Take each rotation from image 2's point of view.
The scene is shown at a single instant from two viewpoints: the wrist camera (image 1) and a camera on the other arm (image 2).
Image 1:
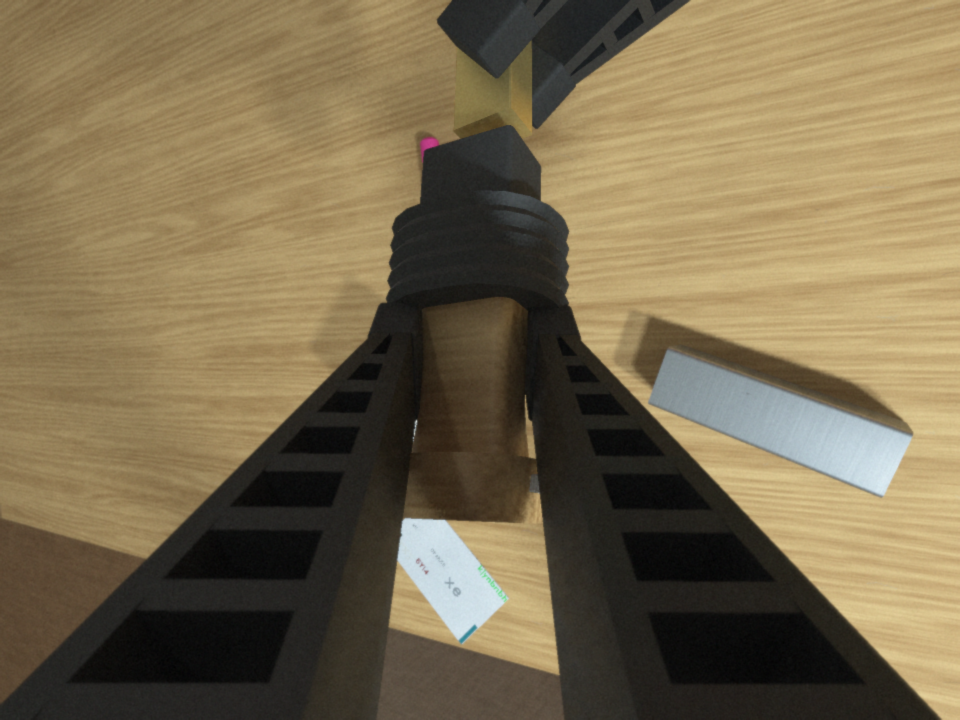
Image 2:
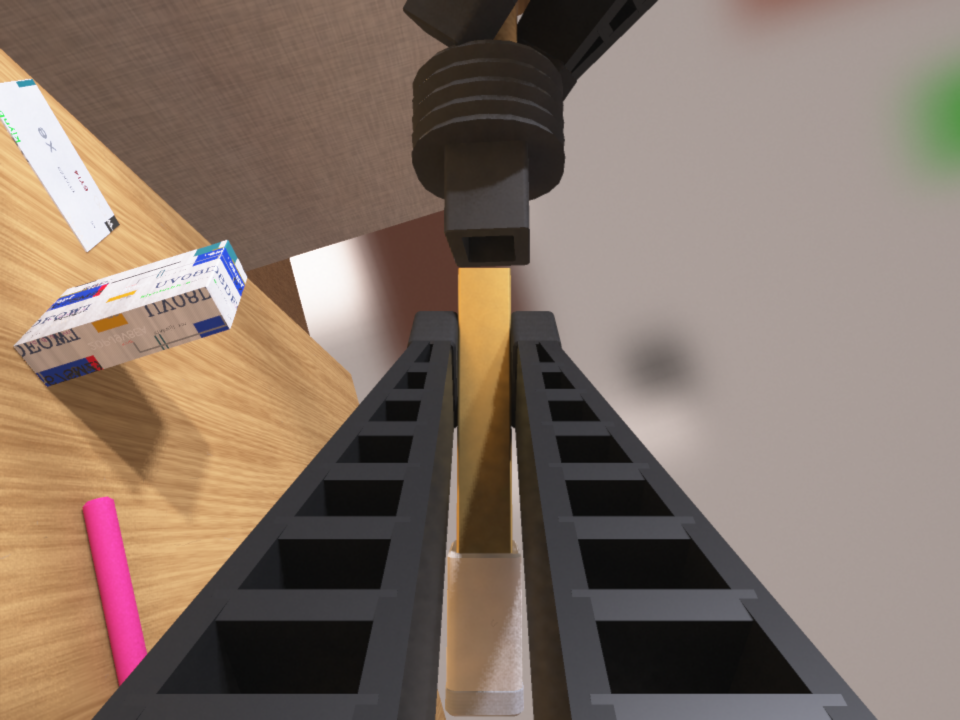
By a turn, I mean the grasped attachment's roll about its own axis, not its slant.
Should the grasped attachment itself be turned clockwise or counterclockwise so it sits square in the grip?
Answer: counterclockwise
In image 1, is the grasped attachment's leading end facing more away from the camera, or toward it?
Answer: away
